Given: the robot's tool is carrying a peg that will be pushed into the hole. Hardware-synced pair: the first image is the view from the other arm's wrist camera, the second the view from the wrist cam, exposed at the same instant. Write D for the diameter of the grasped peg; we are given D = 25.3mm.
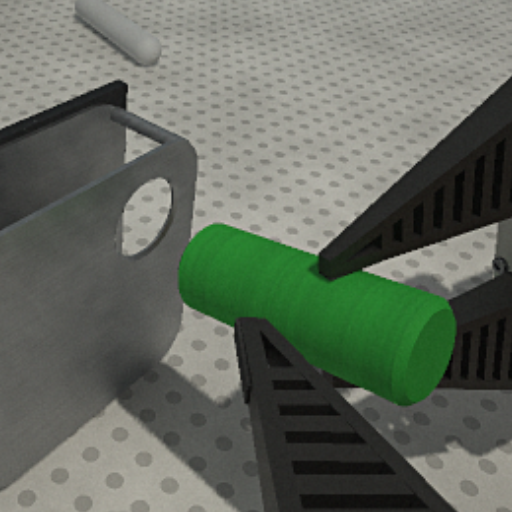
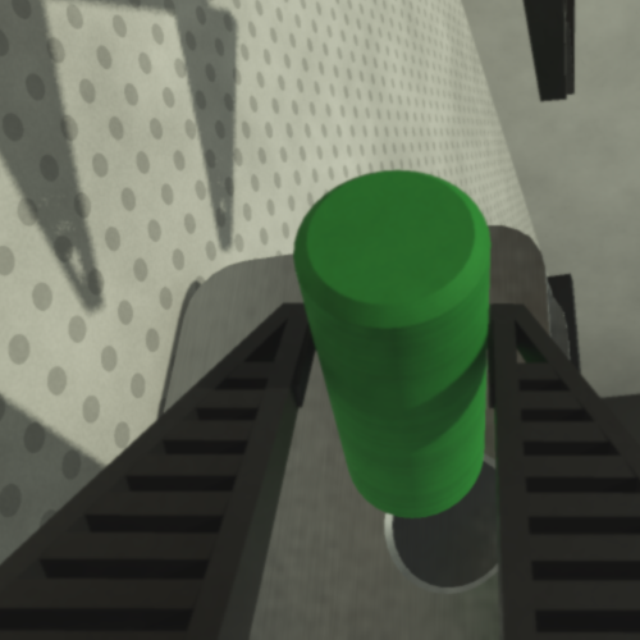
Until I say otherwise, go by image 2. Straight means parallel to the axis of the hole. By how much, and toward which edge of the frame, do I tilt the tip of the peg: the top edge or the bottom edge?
5° toward the top edge

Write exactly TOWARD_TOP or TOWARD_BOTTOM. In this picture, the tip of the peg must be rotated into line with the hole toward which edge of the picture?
TOWARD_TOP

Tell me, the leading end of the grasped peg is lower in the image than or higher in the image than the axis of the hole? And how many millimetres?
5 mm higher

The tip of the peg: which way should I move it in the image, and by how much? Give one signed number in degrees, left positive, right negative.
-15°

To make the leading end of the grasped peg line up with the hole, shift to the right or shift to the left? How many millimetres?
0 mm
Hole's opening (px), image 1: [147, 219]
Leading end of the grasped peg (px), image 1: [204, 264]
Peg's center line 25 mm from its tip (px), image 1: [275, 293]
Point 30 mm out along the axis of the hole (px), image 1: [226, 264]
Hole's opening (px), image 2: [451, 517]
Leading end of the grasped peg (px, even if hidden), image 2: [416, 453]
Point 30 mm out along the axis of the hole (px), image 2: [406, 473]
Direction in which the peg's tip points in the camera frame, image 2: [0.00, 0.66, 0.75]
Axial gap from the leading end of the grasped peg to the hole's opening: 26 mm
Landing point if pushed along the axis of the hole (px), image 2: [453, 492]
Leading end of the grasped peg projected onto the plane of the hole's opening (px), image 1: [137, 224]
